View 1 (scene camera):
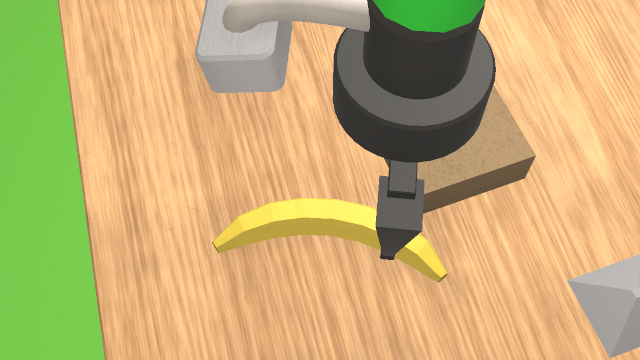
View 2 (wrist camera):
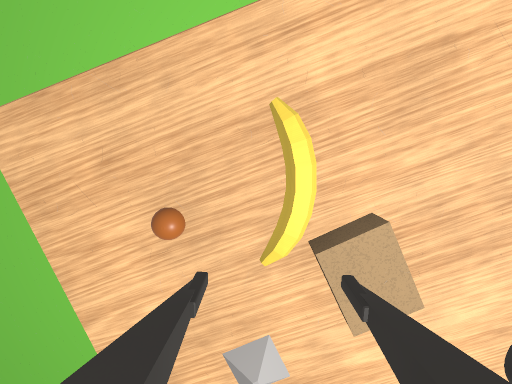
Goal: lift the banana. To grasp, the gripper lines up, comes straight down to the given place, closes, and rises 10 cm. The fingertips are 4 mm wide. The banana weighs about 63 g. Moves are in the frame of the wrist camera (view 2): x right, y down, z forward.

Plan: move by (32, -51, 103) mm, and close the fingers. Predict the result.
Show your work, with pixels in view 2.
Open fingertips: (263, 185) and (337, 187)
Their height above the table: 7 mm
Way in: clear.
The fingers overlap it by 18 mm from their tips.
Width at the pads: 28 mm
Once gripped, the pads press on it head-on.
Weight: about 63 g
Center of mass: (293, 188), 7 mm horizontally from the middle of where it's gripped
The pads can hold that.
Answer: It's held firmly, and lifts cleanly.

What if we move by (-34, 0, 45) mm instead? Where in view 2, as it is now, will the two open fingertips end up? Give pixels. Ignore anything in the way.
(172, 255) and (271, 257)

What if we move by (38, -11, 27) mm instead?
(276, 246) and (385, 248)
